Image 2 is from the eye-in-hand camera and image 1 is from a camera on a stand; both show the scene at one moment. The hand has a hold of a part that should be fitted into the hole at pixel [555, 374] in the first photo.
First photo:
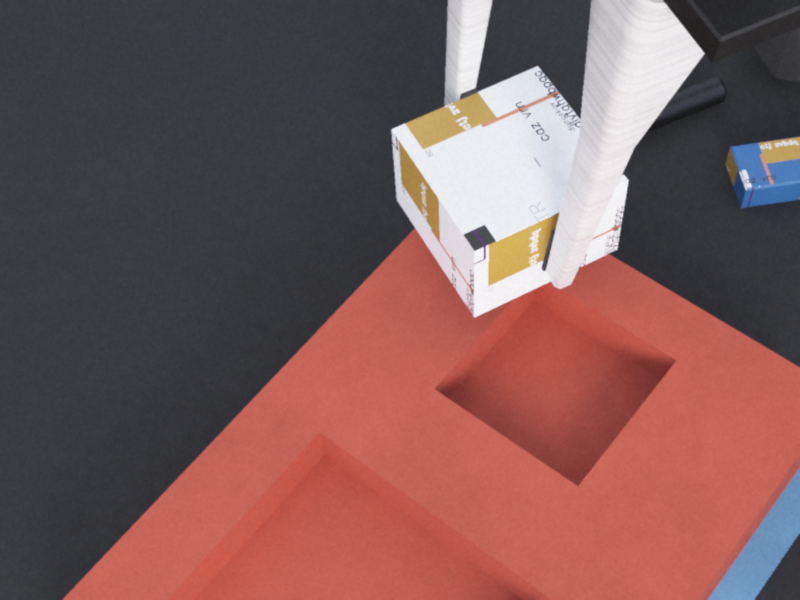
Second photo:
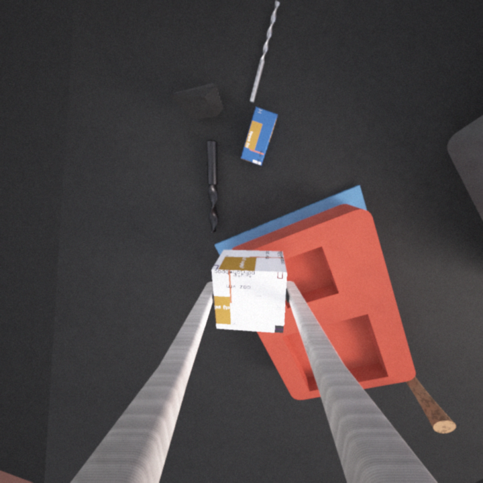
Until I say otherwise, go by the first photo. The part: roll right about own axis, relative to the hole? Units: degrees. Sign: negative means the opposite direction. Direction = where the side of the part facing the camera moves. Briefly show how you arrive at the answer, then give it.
Across its leading end, its midline runs from [434, 257] to [573, 192]
Matched to the hole, that would run from [456, 278] to [551, 173]
So it's rolled about 24° left
Answer: -24
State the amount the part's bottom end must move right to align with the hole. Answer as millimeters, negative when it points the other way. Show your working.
Leading end at [505, 224], hole at [555, 374]
Gap along the axis ≈ 11.6 mm
Pushed straight in, it lands at [504, 249]
Its miss has a component of 60.6 px left
Scale that way ≈ 3.81 px/mm
Offset = 60.6 / 3.81 = 15.9 mm
Answer: 15.9
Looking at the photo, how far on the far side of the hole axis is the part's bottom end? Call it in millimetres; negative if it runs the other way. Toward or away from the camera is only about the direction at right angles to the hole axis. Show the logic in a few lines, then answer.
The first photo: leading end at [505, 224], hole at [555, 374]
The second photo: leading end at [252, 276], hole at [303, 279]
Let g be the gap along the axis, d the offset away from the first photo's camera, and s the offset to the right in the first photo
s ≈ -15.9 mm
In the first photo it looks 37.8 mm out along the axis: 0.49 g + 0.87 d + 0.04 s = 37.8
In the second photo it looks -11.9 mm out along the axis: 0.55 g - 0.69 d - 0.48 s = -11.9
Solving: g = 11.7 mm, d = 37.6 mm
Answer: 37.6
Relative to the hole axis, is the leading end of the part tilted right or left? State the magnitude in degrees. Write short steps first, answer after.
Leading end at [505, 224]
20 mm back along its center line: [506, 178]
If it were straight, that would be at [506, 178]
The difference has a component of 0.1 px left
At about 3.98 px/mm, that's 0.1 / 3.98 = 0.0 mm
Its back end leans asin(0.0 / 20) = 0° that way
Answer: 0 degrees
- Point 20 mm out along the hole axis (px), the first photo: [560, 334]
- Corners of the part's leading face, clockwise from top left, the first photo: [396, 200], [533, 139], [616, 249], [474, 317]
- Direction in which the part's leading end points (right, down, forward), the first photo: [0.04, 0.54, 0.84]
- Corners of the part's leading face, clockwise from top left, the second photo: [223, 249], [282, 251], [280, 301], [226, 298]
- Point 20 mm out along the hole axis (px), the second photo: [309, 295]
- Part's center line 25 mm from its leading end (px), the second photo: [249, 297]
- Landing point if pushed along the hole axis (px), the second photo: [253, 269]
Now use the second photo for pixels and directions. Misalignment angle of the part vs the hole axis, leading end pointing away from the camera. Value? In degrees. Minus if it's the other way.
0
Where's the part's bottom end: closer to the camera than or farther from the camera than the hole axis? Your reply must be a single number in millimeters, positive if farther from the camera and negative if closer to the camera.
-13.4
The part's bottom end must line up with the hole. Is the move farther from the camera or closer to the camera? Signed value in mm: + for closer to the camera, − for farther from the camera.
-13.4
